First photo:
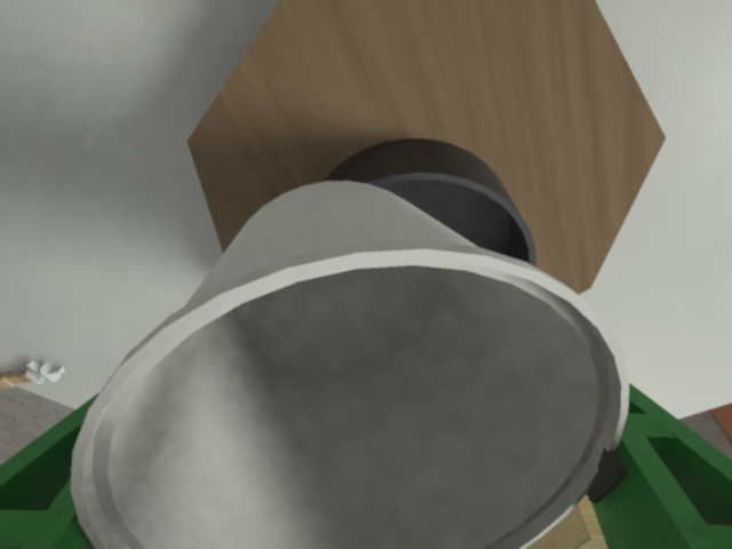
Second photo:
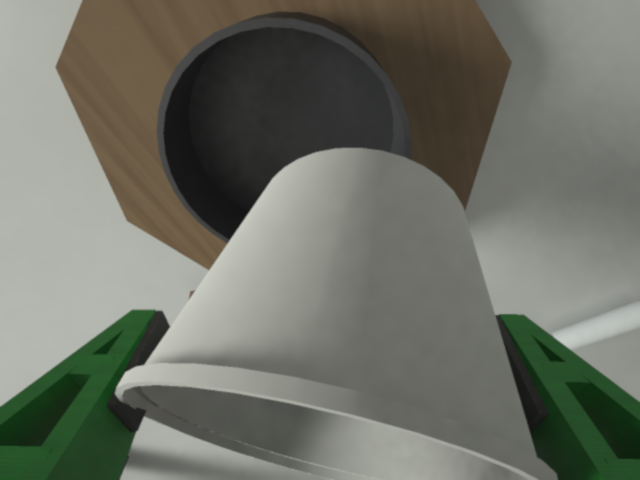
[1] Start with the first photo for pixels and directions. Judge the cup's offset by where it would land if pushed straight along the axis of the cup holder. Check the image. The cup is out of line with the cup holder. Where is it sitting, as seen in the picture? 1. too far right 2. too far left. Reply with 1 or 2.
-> 2
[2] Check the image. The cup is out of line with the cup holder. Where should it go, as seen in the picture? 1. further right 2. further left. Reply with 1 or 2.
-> 1
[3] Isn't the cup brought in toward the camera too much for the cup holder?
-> Yes
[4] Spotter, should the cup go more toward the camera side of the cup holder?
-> No
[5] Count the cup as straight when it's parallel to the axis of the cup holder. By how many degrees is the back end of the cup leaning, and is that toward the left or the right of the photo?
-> 11°, toward the right.
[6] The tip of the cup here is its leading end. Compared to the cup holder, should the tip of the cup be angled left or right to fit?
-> Right.
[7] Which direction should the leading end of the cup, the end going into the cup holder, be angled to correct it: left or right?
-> right
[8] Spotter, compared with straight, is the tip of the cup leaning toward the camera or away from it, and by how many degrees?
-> Away from the camera, 11°
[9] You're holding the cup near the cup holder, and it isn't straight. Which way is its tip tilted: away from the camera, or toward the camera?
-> away
